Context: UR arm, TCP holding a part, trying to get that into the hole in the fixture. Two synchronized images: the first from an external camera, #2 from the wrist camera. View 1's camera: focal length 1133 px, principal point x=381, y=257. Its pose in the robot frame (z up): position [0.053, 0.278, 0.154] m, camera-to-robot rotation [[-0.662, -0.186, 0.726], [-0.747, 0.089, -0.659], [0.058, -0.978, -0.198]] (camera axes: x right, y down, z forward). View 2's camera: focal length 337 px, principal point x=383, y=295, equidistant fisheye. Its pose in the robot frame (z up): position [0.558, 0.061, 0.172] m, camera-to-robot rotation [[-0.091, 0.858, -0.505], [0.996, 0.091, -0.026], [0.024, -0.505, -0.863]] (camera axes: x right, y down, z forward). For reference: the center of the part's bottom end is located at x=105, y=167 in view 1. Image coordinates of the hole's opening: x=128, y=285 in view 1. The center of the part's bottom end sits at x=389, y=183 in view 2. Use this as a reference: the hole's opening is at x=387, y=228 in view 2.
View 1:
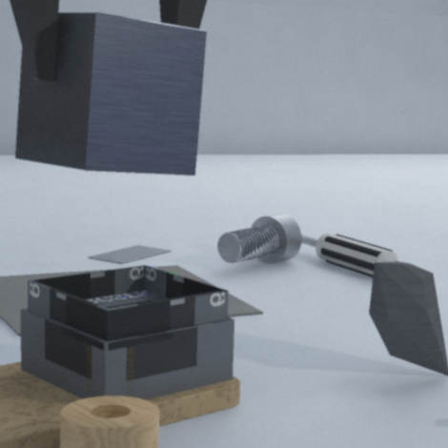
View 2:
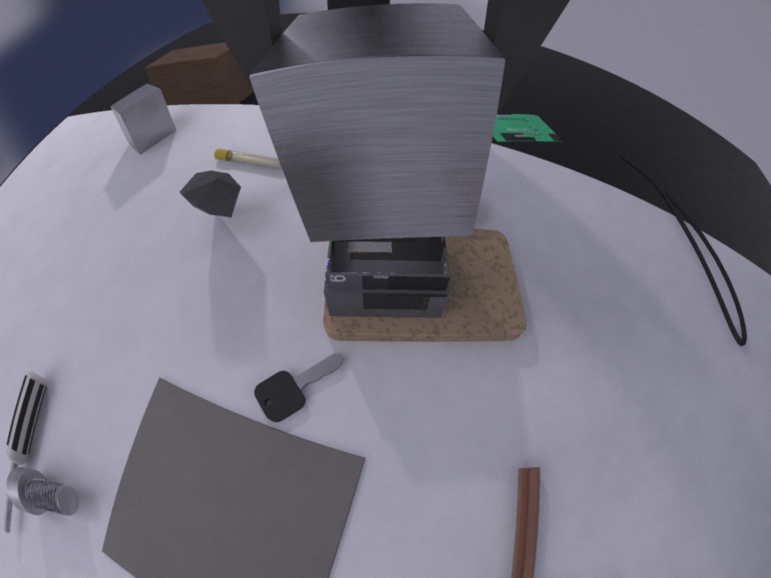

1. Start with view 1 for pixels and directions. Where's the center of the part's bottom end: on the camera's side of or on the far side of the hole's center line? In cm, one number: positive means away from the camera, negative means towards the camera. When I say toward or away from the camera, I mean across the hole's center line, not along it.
+1.6
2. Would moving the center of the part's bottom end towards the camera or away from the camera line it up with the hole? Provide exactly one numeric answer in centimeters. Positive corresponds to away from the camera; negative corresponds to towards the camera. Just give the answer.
-1.6
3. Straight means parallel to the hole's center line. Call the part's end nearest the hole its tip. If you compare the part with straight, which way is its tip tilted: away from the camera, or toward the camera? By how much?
Toward the camera, 5 degrees
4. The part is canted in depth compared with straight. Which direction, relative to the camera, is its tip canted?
Toward the camera
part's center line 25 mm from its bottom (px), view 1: x=109, y=105
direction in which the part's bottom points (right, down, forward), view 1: [-0.10, 0.99, 0.11]
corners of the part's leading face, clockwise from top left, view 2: x=327, y=147, x=451, y=141, x=471, y=236, x=310, y=242
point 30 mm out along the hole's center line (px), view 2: x=390, y=182
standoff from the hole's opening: 4.5 cm
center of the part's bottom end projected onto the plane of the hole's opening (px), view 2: x=386, y=257
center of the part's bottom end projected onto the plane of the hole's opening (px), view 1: x=104, y=276
